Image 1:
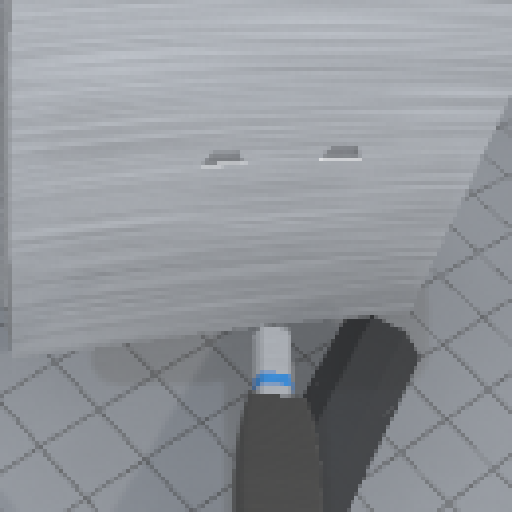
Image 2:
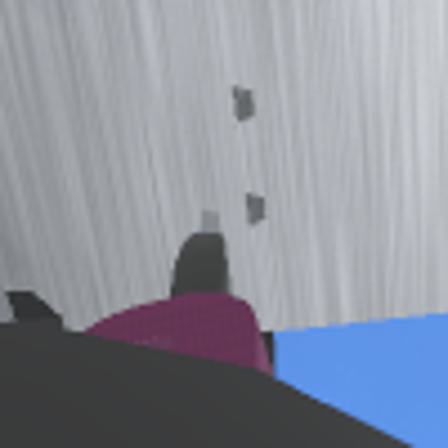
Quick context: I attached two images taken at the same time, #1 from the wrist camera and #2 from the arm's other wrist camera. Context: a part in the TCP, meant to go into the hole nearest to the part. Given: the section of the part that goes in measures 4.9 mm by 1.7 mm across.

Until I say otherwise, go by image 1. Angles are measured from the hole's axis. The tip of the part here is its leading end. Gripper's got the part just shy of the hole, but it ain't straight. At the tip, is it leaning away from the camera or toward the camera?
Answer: Away
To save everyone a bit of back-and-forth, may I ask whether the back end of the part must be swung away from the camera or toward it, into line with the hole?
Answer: Away
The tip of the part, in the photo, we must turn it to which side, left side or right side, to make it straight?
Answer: left
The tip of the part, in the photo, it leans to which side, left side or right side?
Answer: right
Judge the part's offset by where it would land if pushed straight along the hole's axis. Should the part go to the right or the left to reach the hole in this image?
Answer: The right
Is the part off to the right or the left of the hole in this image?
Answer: The left
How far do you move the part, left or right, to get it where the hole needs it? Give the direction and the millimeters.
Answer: 1.6 mm right
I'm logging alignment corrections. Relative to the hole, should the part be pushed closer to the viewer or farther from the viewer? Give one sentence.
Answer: It should be pushed closer to the viewer.
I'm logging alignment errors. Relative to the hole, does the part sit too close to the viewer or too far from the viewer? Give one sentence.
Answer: It sits too far from the viewer.
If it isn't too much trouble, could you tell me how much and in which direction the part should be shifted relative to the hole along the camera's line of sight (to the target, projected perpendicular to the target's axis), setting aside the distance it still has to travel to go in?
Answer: 4.0 mm toward the camera
